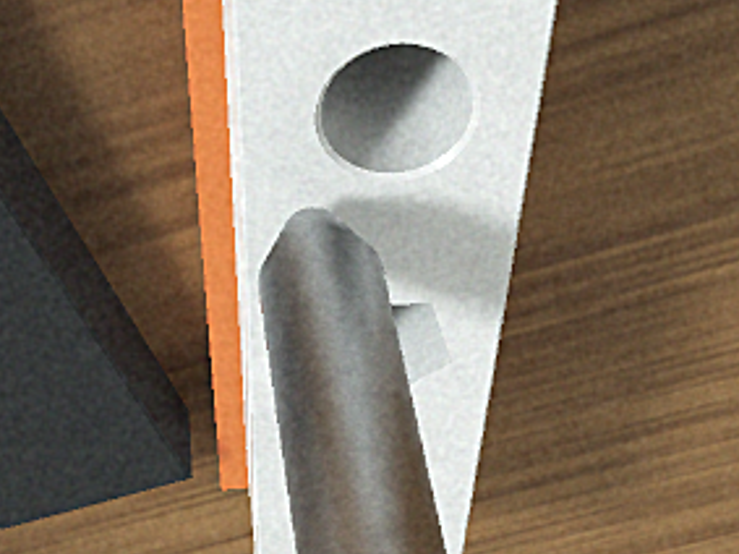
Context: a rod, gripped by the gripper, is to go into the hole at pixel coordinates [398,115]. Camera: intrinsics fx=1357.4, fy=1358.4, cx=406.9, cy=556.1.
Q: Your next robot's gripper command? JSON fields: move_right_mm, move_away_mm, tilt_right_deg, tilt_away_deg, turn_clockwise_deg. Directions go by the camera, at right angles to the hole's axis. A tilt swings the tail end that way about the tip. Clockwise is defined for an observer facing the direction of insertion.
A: {"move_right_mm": 11.3, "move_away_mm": -9.7, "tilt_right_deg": -2, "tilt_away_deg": 1, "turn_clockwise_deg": 0}
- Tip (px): (311, 229)
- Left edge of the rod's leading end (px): (284, 234)
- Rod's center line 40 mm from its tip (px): (363, 512)
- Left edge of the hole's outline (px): (321, 128)
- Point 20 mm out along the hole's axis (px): (424, 245)
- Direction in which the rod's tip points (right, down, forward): [-0.16, -0.80, 0.57]
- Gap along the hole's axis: 4.4 mm
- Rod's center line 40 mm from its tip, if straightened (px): (351, 520)
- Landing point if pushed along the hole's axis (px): (308, 202)
